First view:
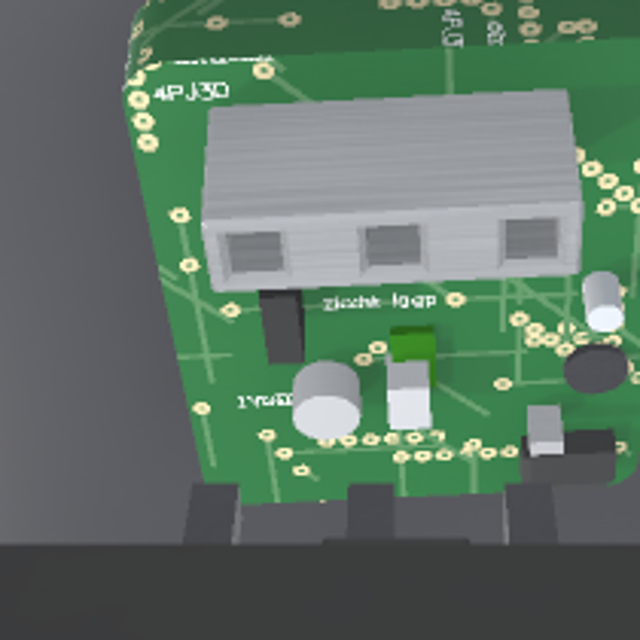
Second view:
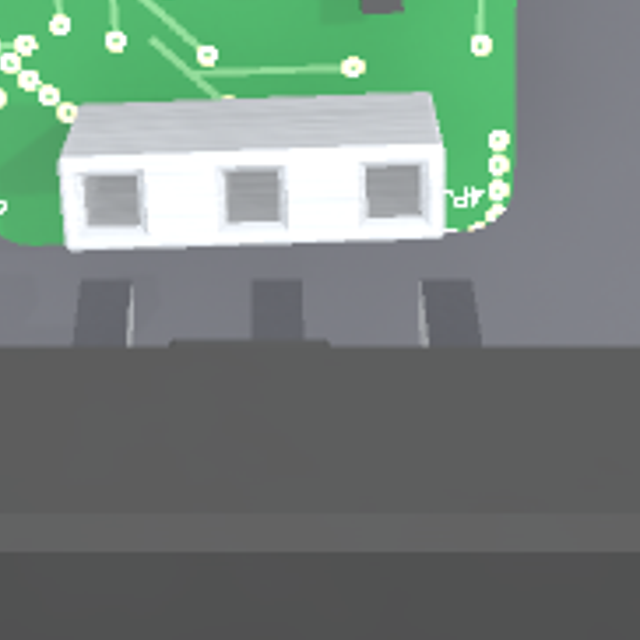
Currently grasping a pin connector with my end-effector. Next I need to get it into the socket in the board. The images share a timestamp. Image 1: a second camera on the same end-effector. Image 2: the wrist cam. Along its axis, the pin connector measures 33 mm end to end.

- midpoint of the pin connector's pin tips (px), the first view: [372, 500]
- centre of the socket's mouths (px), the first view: [393, 251]
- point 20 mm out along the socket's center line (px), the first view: [399, 426]
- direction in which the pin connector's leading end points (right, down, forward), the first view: [0.00, -0.60, 0.80]
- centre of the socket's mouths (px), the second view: [252, 199]
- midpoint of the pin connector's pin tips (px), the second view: [276, 299]
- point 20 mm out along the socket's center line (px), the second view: [246, 290]
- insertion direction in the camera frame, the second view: [0.02, -0.38, 0.92]
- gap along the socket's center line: 26 mm
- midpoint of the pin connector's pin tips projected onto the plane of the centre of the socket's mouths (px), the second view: [279, 178]
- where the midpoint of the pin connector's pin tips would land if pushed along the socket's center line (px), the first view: [367, 267]
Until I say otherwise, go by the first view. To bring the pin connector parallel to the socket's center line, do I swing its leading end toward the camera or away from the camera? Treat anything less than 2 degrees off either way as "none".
toward
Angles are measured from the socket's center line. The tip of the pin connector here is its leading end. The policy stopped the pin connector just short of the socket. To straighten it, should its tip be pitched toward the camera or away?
Its tip should be pitched toward the camera.
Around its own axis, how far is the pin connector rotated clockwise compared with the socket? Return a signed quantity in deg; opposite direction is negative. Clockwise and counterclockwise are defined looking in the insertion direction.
3
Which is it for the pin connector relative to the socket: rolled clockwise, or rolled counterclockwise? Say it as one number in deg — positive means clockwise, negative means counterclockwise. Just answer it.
3
